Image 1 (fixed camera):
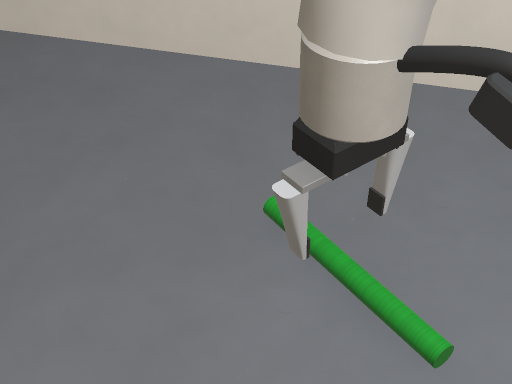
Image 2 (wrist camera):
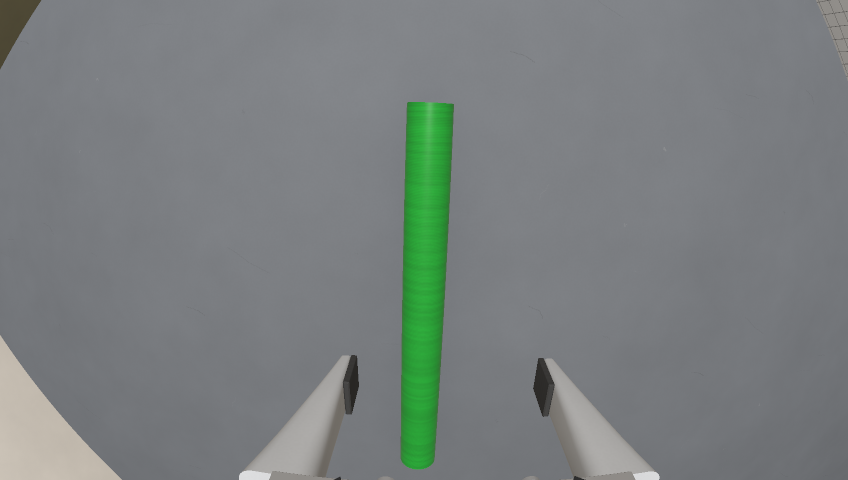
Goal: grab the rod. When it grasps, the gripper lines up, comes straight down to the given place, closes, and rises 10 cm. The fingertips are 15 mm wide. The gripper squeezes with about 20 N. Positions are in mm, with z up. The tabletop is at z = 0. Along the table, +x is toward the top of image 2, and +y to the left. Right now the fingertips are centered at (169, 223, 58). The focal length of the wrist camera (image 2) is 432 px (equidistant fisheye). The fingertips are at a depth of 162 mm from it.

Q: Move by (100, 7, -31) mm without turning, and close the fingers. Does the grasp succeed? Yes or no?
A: No

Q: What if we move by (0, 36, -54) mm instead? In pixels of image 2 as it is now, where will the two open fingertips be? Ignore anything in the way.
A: (306, 309) and (442, 315)

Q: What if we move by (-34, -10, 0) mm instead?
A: (388, 435) and (548, 435)

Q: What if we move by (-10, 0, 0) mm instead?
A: (360, 390) and (532, 392)

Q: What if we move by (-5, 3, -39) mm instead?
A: (364, 333) and (510, 336)

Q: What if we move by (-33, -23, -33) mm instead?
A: (419, 389) and (558, 388)

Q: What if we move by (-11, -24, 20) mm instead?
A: (418, 426) and (602, 420)

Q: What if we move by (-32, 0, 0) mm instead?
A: (364, 431) and (525, 433)
